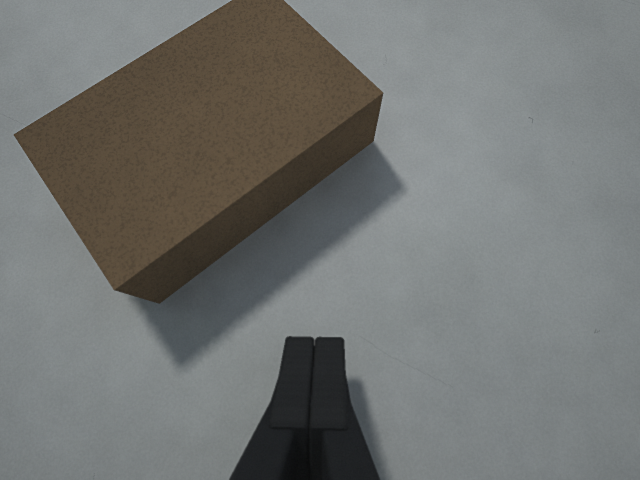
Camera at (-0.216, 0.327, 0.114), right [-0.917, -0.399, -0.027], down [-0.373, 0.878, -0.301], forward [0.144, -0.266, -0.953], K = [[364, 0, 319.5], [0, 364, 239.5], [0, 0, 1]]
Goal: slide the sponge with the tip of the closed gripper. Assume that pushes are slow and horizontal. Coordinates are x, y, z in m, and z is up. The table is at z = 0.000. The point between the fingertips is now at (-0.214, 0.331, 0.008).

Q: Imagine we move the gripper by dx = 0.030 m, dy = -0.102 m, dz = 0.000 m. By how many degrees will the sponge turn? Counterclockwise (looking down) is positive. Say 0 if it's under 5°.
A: 27
